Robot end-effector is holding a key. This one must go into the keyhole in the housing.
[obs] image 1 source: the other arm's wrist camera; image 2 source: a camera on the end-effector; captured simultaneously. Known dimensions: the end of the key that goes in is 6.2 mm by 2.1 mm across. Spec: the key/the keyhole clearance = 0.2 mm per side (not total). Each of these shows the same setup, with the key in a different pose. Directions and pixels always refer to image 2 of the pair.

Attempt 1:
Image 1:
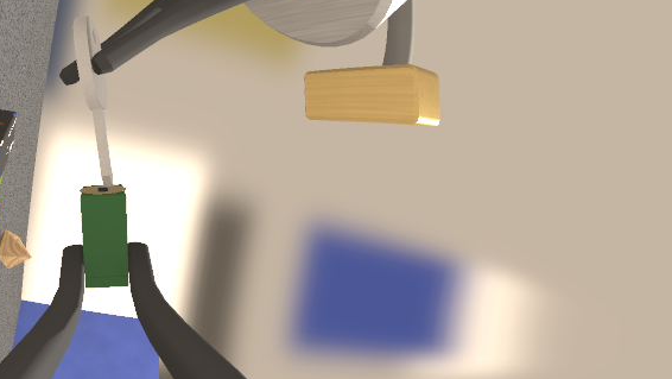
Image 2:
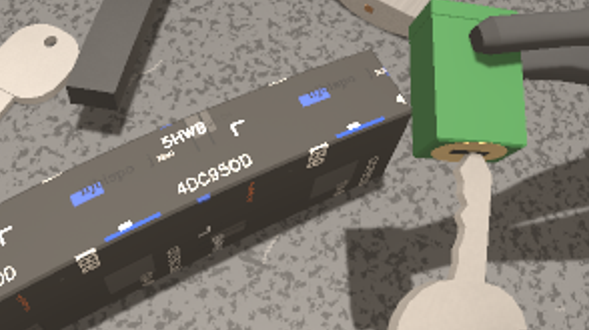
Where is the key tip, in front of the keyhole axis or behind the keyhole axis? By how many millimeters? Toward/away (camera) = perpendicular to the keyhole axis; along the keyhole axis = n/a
In front, 1.4 mm
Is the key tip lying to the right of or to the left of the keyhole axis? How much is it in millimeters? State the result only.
Right, 0.6 mm
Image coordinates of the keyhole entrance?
x=469, y=152
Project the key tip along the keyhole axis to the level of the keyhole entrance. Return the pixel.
x=472, y=150

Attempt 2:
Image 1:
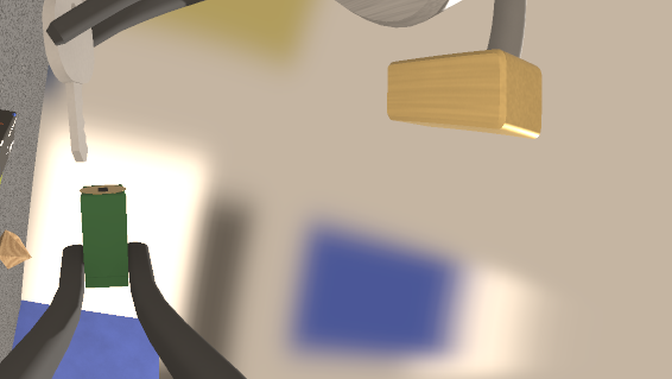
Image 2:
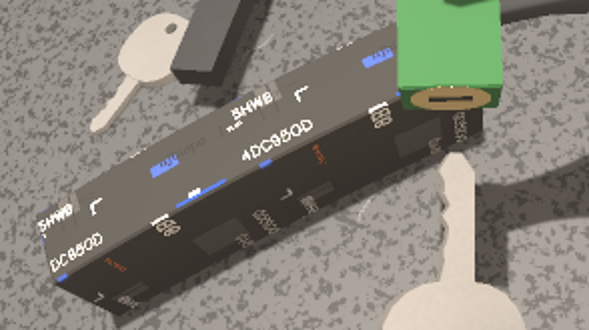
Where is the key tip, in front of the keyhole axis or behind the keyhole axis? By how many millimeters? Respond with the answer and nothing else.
Behind, 5.2 mm
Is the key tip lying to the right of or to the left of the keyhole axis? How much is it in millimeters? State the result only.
Right, 0.3 mm
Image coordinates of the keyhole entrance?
x=450, y=98
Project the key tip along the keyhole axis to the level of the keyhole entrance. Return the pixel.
x=452, y=108

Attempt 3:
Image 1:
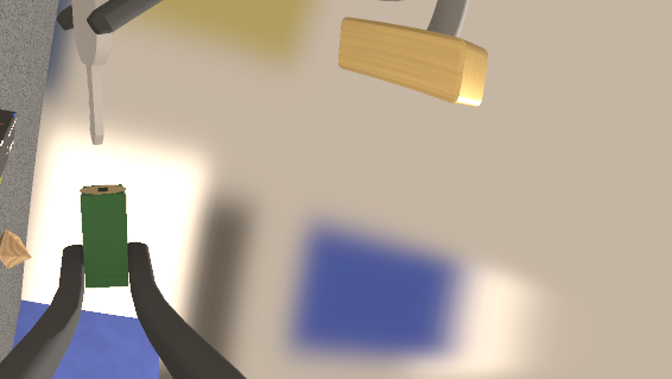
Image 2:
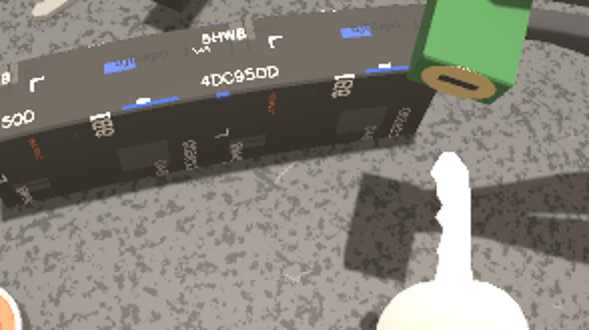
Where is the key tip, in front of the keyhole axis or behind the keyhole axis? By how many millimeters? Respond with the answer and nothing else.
Behind, 1.1 mm
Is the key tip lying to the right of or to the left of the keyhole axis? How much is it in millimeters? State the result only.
Right, 1.1 mm
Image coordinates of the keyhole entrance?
x=458, y=82
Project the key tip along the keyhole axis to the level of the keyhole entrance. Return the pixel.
x=464, y=86
